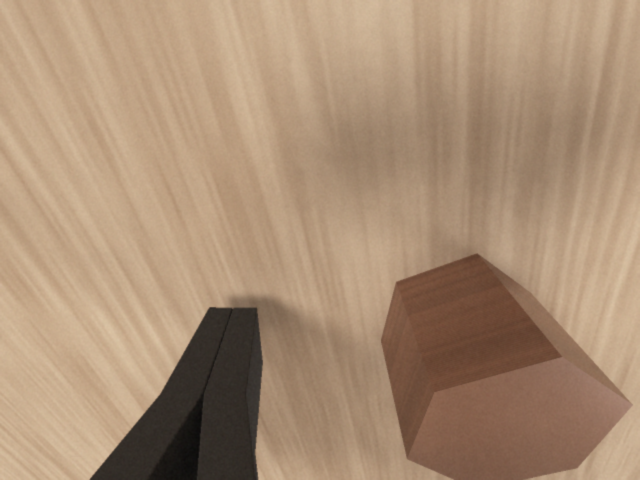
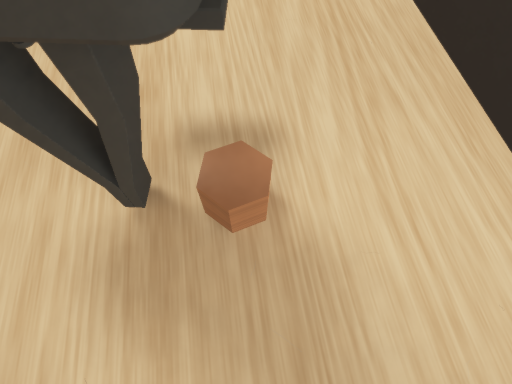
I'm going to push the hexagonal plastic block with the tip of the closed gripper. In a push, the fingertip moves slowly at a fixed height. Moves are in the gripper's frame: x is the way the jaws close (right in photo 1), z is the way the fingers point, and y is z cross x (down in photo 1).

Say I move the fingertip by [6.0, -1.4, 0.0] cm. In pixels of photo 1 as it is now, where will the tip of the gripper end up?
[473, 296]

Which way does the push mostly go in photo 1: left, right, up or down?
right

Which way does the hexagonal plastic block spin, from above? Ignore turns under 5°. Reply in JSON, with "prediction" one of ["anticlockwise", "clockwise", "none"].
{"prediction": "clockwise"}

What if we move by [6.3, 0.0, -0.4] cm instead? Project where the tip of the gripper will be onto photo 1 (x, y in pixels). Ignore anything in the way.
[480, 349]
